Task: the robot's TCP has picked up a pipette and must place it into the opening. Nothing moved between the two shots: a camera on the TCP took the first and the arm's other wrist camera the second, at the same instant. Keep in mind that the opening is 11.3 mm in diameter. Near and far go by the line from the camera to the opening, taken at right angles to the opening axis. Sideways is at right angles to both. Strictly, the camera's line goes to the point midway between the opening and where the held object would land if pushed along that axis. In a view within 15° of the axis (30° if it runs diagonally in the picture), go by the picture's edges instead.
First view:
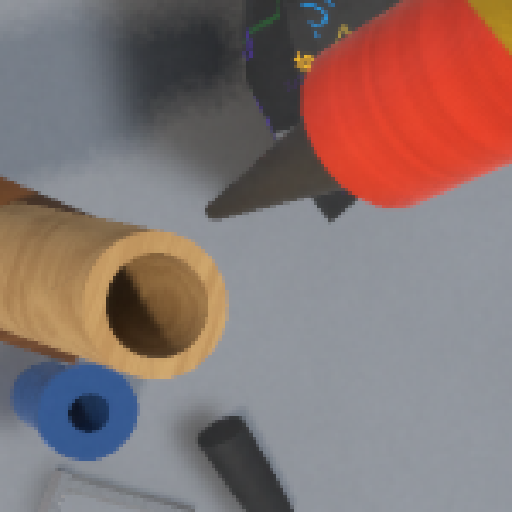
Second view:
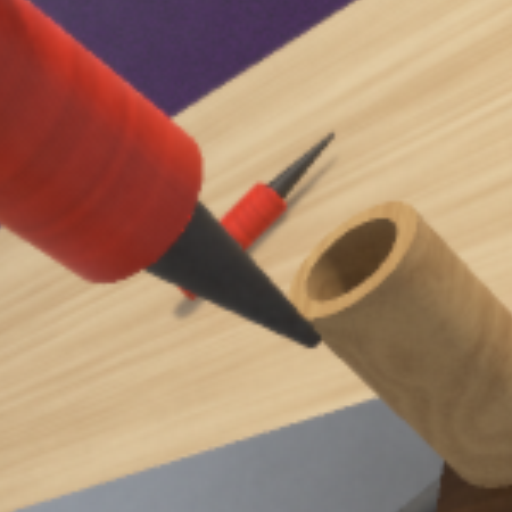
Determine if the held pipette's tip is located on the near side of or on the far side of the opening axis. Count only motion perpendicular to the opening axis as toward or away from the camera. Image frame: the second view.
near side

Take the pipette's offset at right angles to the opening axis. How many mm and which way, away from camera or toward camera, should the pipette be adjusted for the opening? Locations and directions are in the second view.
8 mm away from the camera.

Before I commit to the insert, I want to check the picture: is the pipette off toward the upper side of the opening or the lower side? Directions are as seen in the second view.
It's off toward the lower side in the picture.

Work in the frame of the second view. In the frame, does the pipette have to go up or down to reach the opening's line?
It has to go up in the frame.

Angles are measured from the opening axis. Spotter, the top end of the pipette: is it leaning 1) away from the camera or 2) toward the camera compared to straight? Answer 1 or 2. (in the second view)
2

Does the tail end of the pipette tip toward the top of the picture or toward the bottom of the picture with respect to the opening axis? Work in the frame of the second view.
down

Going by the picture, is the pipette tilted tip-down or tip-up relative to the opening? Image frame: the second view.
tip-up

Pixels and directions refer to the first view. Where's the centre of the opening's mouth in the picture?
[158, 306]

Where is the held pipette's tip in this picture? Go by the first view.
[213, 212]

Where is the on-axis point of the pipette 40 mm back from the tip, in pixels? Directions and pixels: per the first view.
[440, 93]

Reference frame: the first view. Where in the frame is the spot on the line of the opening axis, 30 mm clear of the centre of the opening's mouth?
[323, 352]

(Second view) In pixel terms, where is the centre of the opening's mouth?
[349, 260]

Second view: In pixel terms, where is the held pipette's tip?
[313, 340]

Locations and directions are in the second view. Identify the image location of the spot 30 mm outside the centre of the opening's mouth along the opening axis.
[163, 69]

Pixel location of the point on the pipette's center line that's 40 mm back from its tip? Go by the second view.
[61, 154]

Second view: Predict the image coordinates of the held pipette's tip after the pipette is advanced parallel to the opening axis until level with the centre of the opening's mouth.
[316, 343]

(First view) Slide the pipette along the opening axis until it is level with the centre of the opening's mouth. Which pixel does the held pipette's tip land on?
[211, 211]
